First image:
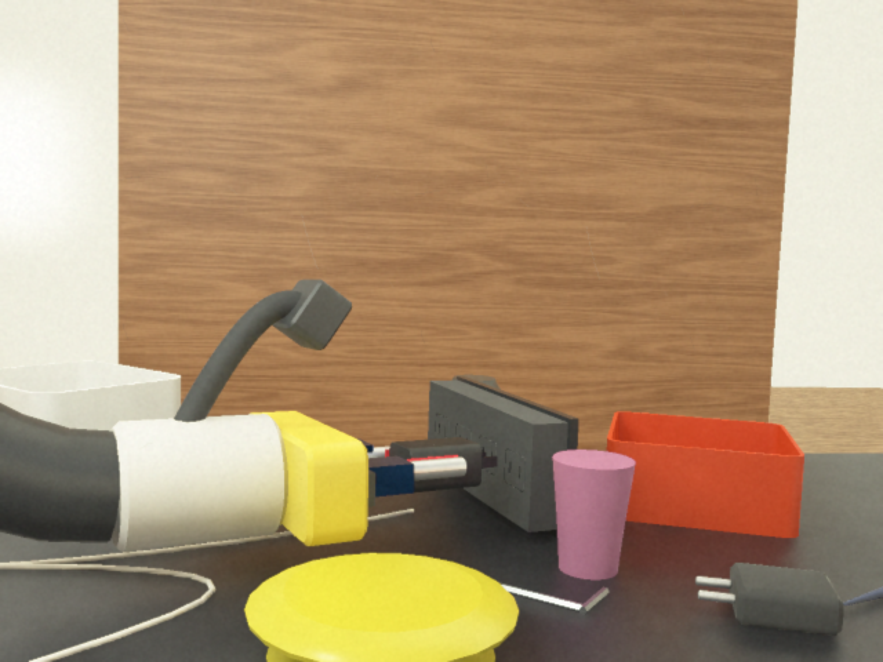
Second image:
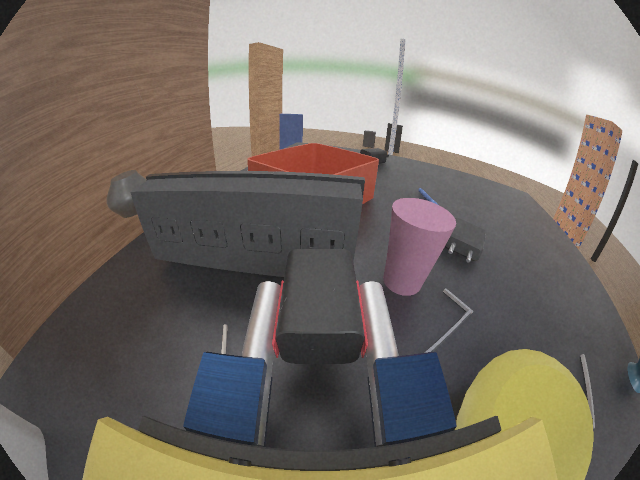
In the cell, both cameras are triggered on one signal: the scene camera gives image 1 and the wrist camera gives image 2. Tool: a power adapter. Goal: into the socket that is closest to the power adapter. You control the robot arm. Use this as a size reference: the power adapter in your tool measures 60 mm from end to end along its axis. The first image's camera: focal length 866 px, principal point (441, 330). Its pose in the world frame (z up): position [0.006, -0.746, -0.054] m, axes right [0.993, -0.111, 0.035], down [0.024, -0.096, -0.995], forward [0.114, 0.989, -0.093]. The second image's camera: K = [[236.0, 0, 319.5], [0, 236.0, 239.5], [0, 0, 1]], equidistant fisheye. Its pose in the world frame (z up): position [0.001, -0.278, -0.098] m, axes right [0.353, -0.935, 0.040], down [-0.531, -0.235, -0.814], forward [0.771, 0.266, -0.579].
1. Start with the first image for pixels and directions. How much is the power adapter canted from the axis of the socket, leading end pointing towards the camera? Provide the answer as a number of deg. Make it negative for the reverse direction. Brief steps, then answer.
Leading end at (491, 459)
10 mm back along its center line: (476, 460)
If it were straight, that would be at (476, 460)
The difference has a component of 0.6 px closer to the camera
At about 0.69 px/mm, that's 0.6 / 0.69 = 0.9 mm
Its tail end leans asin(0.9 / 10) = 5° that way, so its leading end points farther from the camera
So: -5
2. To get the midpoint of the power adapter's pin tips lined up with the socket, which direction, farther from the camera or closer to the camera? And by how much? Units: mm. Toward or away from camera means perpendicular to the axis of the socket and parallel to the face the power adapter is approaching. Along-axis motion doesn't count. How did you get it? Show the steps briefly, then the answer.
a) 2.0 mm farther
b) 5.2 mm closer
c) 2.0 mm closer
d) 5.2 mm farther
The first image: leading end at (491, 459), socket at (514, 469)
The second image: leading end at (319, 249), socket at (321, 244)
Let g be the gap along the axis, d the offset away from the first image's camera, and s the offset downward in the first image
s ≈ -7.3 mm
In the first image it looks 13.1 mm out along the axis: 0.89 g + 0.45 d = 13.1
In the second image it looks -0.5 mm across the axis (right is positive): -0.94 d + 0.33 s = -0.5
Solving: g = 15.7 mm, d = -2.0 mm
So: a
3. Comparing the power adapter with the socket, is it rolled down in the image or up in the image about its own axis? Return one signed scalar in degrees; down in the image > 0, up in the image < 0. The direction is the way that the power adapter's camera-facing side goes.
-2
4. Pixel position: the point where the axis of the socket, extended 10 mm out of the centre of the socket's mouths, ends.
(499, 471)
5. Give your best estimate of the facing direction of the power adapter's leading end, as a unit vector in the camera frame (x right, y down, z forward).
[0.89, -0.01, 0.46]
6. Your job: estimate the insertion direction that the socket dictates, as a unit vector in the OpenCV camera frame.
[0.93, 0.00, 0.38]
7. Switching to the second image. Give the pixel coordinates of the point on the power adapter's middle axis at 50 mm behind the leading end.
(319, 328)
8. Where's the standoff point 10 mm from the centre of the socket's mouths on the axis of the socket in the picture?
(320, 254)
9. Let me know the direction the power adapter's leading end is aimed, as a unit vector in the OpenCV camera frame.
[0.00, -0.58, 0.82]
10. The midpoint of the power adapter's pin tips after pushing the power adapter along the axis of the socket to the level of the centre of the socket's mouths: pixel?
(322, 233)
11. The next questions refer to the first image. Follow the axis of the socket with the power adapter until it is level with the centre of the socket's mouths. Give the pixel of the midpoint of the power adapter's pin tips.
(515, 457)
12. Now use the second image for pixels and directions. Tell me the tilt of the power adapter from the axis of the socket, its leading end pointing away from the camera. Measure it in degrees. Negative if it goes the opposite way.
1
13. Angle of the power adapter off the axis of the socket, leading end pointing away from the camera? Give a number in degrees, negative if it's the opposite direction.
1
